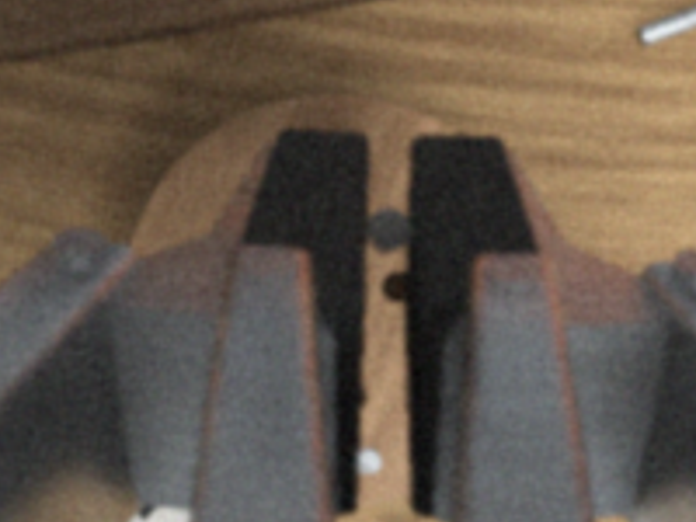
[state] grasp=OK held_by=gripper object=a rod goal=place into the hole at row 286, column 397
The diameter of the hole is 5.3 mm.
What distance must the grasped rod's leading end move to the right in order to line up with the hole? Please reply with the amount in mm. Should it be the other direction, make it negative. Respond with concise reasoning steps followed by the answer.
Tip at [384, 240], hole at [397, 286]
Gap along the axis ≈ 8.2 mm
Pushed straight in, it lands at [385, 242]
Its miss has a component of 12.6 px to the left
Scale that way ≈ 6.34 px/mm
Offset = 12.6 / 6.34 = 2.0 mm
Answer: 2.0

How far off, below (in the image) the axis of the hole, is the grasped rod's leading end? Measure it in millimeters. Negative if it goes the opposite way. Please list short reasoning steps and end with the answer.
Tip at [384, 240], hole at [397, 286]
Gap along the axis ≈ 8.2 mm
Pushed straight in, it lands at [385, 242]
Its miss has a component of 43.8 px toward the top of the picture
Scale that way ≈ 6.12 px/mm
Offset = 43.8 / 6.12 = 7.2 mm
Answer: -7.2

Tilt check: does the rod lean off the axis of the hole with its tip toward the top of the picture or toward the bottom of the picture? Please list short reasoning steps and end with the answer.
Tip at [384, 240]
30 mm back along its center line: [387, 234]
If it were straight, that would be at [382, 225]
The difference has a component of 8.6 px toward the bottom of the picture
At about 8.32 px/mm, that's 8.6 / 8.32 = 1.0 mm
Its back end leans asin(1.0 / 30) = 2° that way, so its tip points toward the top of the picture
Answer: up
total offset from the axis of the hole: 7.4 mm
